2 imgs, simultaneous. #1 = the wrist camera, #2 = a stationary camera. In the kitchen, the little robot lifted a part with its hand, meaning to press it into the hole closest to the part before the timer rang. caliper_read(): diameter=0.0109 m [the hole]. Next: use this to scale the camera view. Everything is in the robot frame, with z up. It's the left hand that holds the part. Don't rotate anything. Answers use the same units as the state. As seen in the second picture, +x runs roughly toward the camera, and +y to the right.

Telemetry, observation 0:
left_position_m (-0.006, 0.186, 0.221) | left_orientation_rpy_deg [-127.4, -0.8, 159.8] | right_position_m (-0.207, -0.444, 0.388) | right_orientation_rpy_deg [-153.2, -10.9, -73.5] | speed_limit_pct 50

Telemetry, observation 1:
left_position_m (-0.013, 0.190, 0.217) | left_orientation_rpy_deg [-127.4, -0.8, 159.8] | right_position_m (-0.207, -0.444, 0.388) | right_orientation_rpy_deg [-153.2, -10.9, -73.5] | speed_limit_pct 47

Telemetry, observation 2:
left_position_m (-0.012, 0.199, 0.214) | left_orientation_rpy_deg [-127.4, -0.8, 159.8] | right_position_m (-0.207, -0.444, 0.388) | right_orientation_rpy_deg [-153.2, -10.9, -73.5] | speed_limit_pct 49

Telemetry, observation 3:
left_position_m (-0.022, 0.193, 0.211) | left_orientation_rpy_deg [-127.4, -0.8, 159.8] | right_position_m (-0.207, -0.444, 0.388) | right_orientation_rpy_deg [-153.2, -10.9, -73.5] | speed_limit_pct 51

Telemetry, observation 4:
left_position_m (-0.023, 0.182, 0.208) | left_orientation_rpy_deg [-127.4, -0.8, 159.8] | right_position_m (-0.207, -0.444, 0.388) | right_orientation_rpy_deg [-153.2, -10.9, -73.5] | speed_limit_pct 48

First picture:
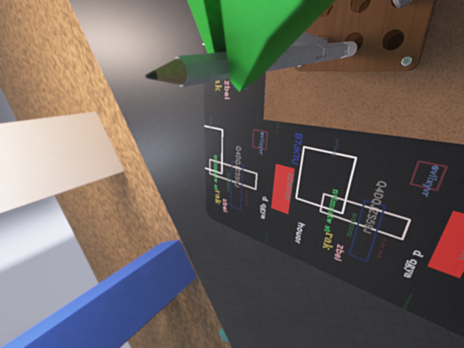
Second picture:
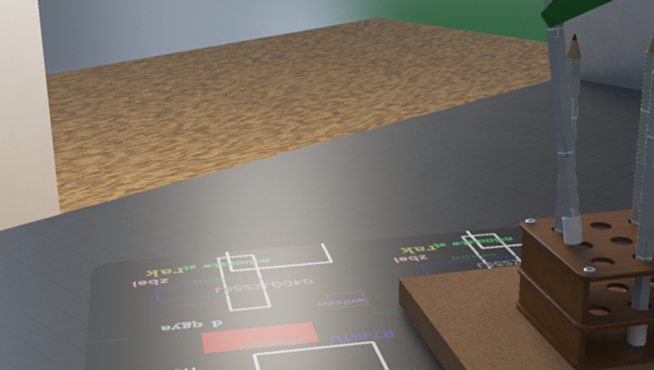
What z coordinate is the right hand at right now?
0.388
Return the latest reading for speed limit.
48%
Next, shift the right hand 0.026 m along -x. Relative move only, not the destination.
(-0.026, 0.000, 0.000)
